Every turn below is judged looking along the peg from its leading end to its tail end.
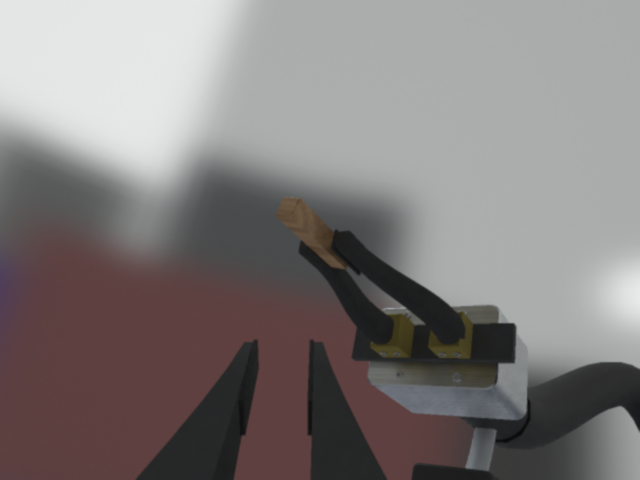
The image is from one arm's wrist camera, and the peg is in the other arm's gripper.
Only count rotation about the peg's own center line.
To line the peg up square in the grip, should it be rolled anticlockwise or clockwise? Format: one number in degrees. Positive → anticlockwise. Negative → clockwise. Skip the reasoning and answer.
+14
